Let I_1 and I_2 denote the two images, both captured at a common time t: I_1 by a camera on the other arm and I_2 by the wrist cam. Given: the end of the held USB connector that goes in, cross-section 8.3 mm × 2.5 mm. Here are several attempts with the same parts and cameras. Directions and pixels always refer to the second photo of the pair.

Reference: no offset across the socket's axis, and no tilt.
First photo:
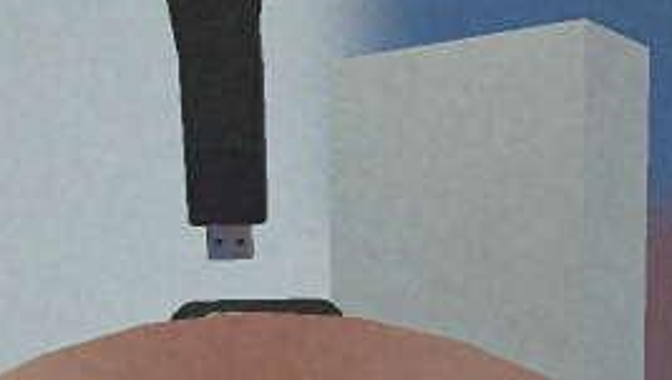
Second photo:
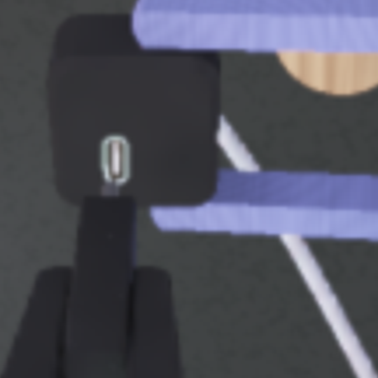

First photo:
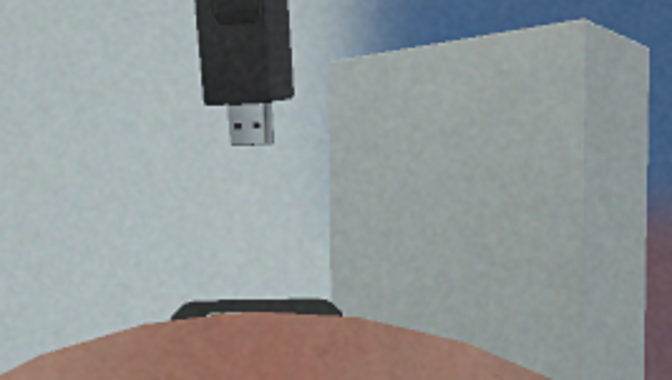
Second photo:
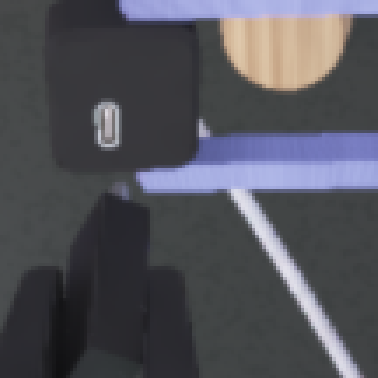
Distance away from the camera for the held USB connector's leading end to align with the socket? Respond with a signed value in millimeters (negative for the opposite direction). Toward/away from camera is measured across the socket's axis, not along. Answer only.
4.6
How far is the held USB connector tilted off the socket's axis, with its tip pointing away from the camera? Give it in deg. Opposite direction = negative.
-3

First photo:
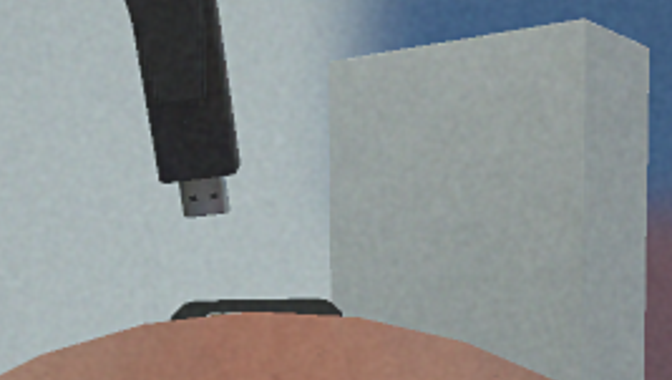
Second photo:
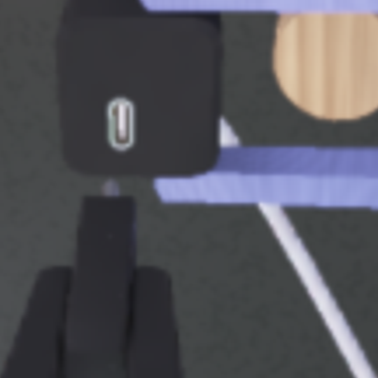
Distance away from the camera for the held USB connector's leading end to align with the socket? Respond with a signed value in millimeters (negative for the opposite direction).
-3.9
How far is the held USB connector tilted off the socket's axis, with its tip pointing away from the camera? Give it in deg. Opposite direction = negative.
-6
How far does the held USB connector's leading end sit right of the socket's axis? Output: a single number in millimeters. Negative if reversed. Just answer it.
-0.1

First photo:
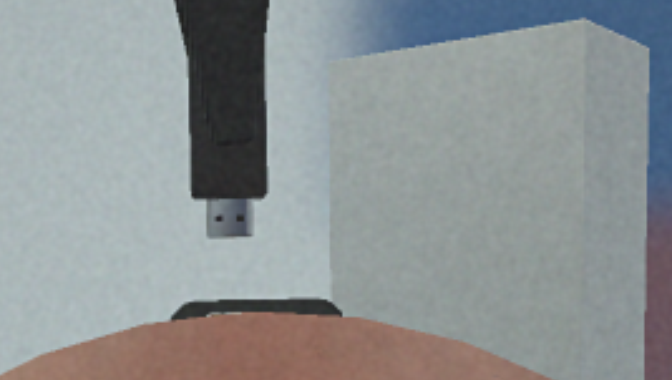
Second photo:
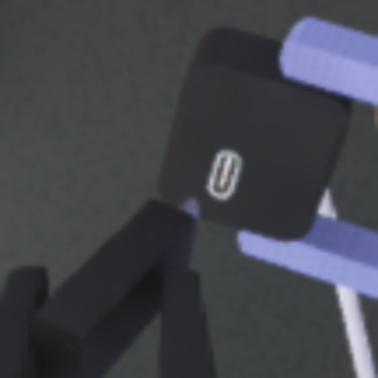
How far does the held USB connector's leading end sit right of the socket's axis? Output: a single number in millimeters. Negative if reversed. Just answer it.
-3.4
